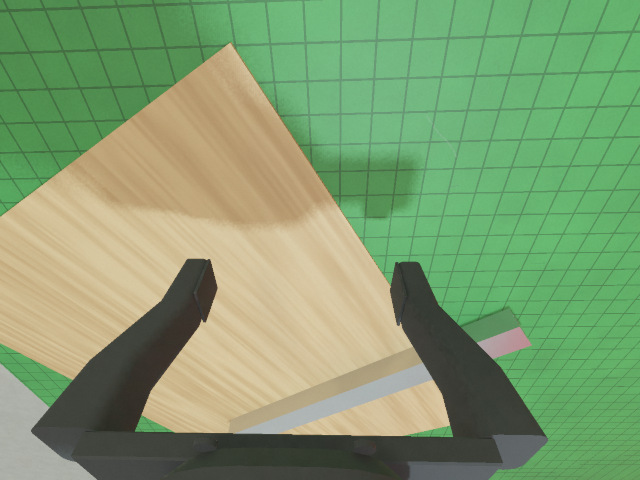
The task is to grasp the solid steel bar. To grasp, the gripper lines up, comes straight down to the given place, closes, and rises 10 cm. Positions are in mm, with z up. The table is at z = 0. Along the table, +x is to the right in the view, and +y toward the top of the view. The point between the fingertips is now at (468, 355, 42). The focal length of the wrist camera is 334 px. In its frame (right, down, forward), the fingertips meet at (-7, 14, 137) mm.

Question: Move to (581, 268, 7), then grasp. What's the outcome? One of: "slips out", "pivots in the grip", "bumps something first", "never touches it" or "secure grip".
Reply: pivots in the grip

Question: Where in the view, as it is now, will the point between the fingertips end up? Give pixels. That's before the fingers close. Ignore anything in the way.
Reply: (483, 335)
